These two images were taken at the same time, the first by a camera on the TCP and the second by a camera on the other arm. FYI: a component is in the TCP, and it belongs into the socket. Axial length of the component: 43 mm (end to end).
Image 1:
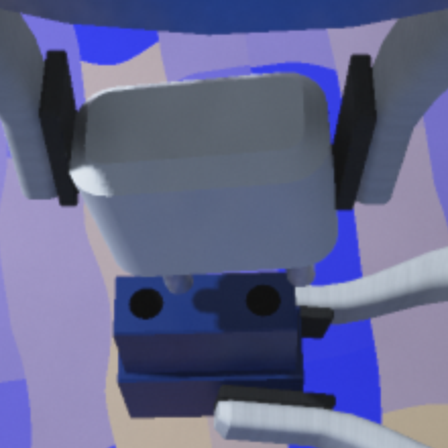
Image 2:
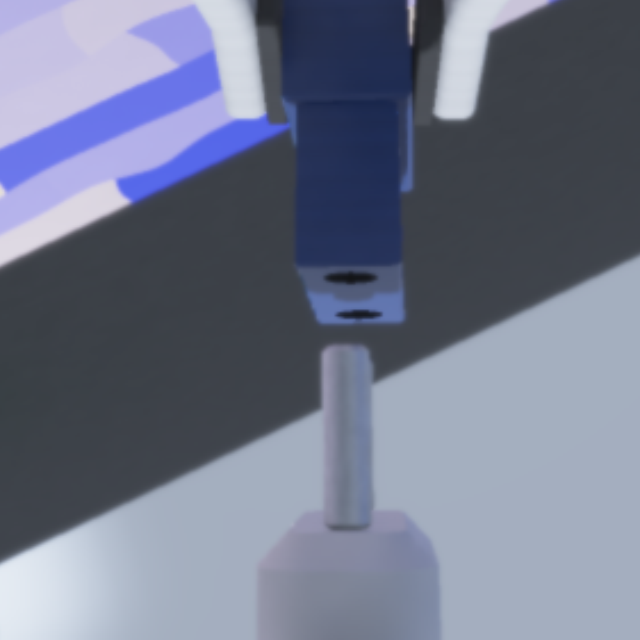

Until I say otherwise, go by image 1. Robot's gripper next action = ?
Tilt the component's rear end 6 degrees to the right, pivoting on its leading end. Shift the component 6.0 mm to the left. Then guide it straight in.
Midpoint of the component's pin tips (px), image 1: [240, 279]
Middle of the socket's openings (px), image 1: [204, 301]
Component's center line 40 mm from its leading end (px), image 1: [197, 135]
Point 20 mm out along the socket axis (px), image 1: [196, 243]
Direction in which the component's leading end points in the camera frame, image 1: [0.16, 0.51, 0.84]
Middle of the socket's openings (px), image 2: [355, 297]
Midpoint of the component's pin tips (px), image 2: [349, 352]
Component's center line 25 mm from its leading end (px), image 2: [352, 619]
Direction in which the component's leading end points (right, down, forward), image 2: [-0.01, -0.96, 0.30]
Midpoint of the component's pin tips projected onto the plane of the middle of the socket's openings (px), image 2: [348, 285]
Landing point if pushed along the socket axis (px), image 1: [241, 298]
